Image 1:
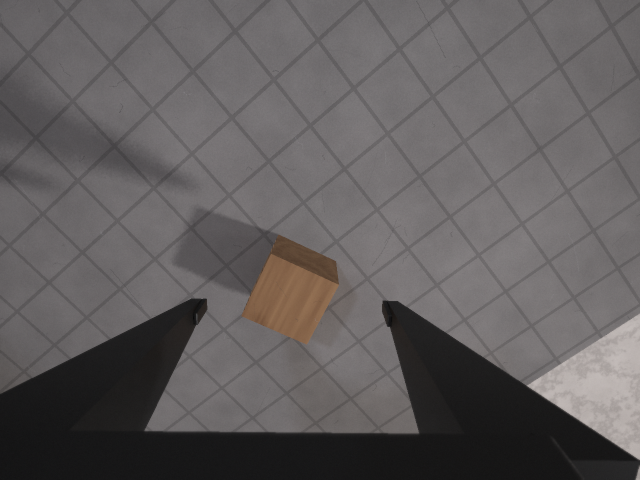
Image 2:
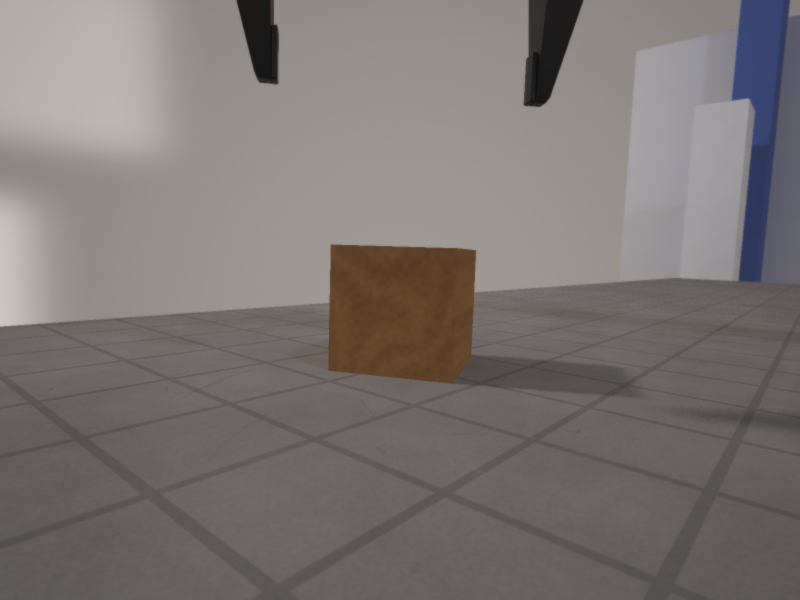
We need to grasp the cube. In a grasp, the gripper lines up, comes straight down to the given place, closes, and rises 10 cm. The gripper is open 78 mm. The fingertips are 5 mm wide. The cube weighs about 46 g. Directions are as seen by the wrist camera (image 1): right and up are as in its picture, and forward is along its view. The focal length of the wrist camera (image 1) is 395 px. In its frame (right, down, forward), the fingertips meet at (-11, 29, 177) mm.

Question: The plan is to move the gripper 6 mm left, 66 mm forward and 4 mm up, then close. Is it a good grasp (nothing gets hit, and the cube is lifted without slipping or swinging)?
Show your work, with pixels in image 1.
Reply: Open fingertips: (227, 280) and (354, 281)
Their height above the table: 24 mm
Way in: clear.
The fingers overlap it by 18 mm from their tips.
Width at the pads: 48 mm
Once gripped, the pads press on it about 25° from head-on.
Weight: about 46 g
Center of mass: (292, 286), 6 mm horizontally from the middle of where it's gripped
The pads can hold that.
Answer: Yes

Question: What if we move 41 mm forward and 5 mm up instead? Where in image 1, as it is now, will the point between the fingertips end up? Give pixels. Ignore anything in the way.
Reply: (299, 284)

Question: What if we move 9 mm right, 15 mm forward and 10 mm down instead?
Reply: (314, 320)

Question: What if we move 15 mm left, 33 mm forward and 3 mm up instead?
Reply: (269, 288)

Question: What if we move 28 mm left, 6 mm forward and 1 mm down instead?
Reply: (234, 305)
